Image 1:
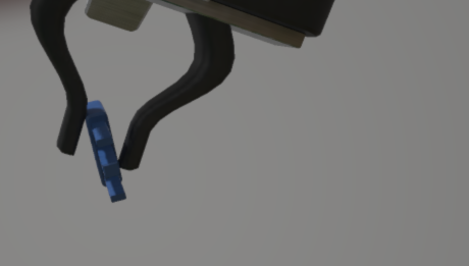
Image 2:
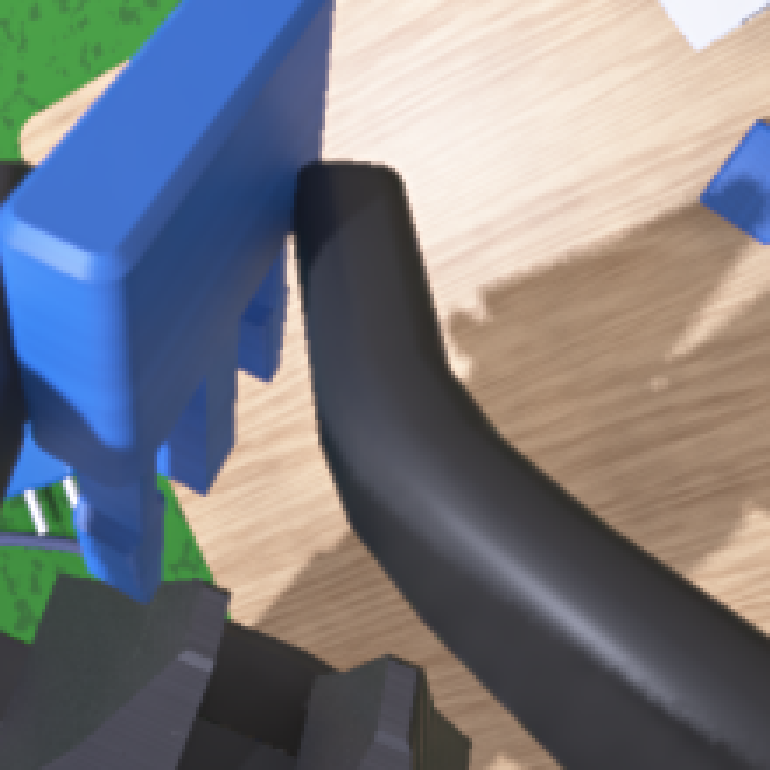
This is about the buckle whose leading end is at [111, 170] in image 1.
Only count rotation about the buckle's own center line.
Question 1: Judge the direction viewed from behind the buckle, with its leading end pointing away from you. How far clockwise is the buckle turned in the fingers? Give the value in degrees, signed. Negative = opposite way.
30
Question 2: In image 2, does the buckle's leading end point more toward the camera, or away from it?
Away
